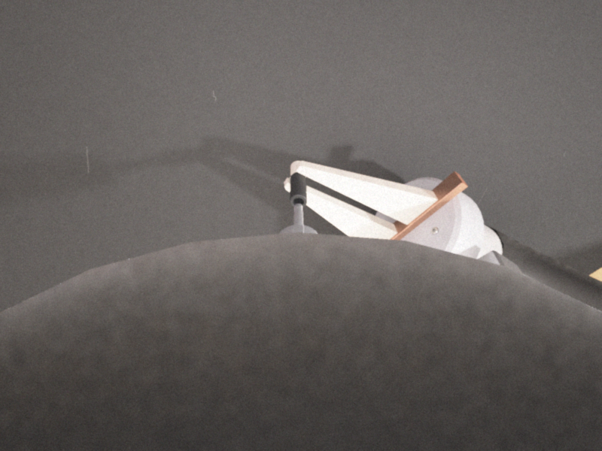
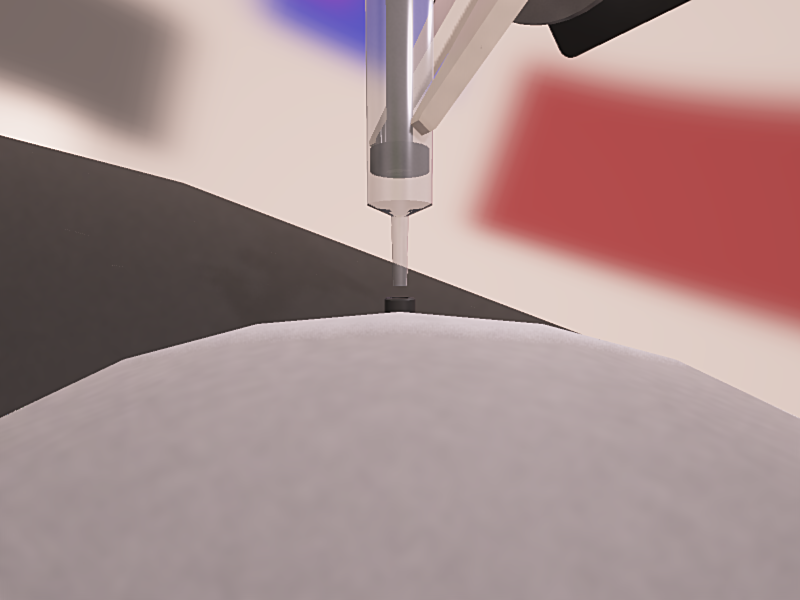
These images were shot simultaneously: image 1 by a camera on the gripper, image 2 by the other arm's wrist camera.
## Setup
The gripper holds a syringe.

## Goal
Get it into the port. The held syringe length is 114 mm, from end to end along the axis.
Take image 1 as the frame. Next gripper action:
It's lined up and straight, so slide it straight in.
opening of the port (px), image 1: (298, 202)
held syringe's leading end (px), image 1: (298, 206)
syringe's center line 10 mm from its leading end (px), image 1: (298, 220)
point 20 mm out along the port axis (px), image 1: (298, 229)
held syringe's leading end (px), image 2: (399, 285)
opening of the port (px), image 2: (400, 297)
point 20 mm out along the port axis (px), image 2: (400, 228)
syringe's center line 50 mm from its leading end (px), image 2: (399, 107)
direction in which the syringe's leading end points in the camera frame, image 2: [0.00, 1.00, 0.09]
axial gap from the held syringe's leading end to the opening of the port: 3.5 mm
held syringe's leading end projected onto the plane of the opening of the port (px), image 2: (399, 297)
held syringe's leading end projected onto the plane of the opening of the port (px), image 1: (298, 202)
